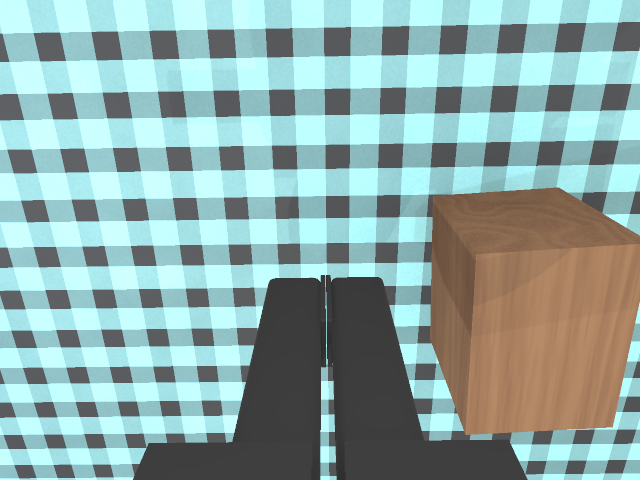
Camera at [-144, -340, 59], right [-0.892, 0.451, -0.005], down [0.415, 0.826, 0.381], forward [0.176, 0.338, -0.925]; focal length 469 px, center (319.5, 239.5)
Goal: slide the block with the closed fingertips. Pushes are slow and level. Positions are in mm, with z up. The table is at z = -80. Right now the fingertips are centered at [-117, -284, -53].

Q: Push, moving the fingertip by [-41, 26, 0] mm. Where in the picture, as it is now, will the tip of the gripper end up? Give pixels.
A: [502, 312]

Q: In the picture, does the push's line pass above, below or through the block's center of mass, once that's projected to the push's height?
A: Through it

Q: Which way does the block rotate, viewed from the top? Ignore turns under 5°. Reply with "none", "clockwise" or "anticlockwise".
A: none

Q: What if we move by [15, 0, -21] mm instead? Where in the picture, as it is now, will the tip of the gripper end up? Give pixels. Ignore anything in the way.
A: [282, 283]

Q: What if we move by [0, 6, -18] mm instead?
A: [334, 281]

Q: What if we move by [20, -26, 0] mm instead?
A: [214, 246]
